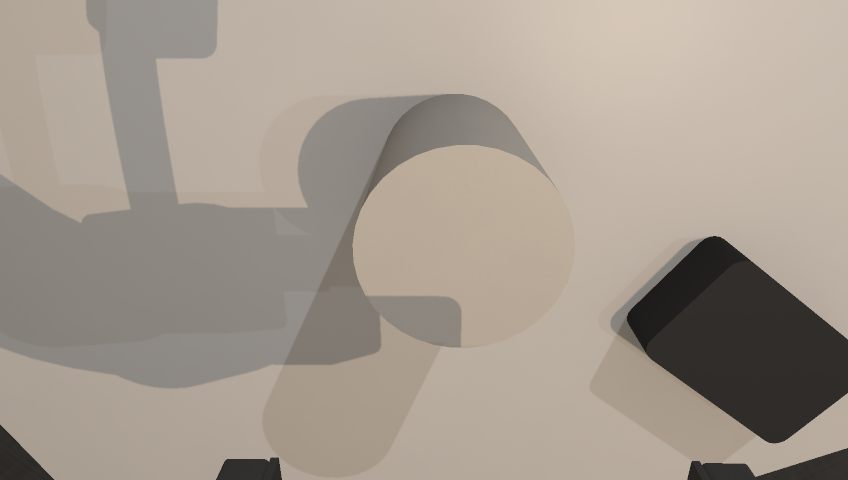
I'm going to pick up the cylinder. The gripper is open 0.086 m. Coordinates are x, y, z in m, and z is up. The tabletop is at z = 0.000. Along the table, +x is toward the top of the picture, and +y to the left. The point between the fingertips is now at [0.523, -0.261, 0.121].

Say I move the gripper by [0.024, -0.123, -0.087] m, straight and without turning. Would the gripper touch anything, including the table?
Yes

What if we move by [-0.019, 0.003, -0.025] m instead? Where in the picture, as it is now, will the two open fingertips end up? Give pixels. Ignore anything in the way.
[299, 455] and [621, 458]

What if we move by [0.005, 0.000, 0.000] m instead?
[279, 455] and [690, 459]

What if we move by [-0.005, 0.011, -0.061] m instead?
[299, 337] and [568, 338]

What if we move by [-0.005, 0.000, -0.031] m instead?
[312, 398] and [634, 400]

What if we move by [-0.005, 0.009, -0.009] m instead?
[254, 456] and [625, 460]

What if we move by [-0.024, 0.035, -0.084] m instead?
[254, 345] and [484, 346]

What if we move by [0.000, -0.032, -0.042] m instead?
[430, 359] and [737, 361]
